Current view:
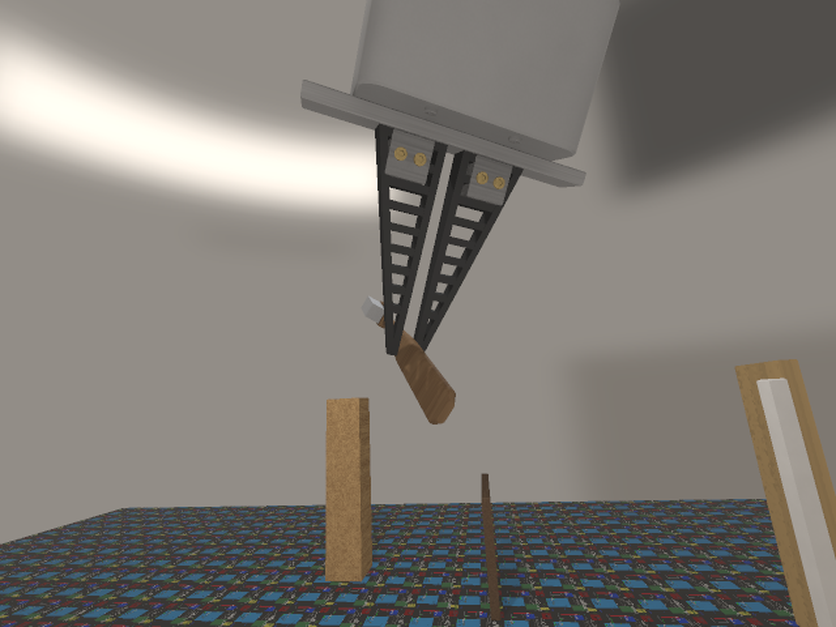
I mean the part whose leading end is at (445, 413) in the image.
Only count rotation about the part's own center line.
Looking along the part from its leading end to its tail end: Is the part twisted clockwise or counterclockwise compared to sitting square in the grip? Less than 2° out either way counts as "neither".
clockwise

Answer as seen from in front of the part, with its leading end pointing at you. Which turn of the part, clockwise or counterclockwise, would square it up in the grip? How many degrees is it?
counterclockwise, 19°

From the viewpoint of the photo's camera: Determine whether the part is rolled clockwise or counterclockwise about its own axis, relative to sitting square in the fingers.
clockwise
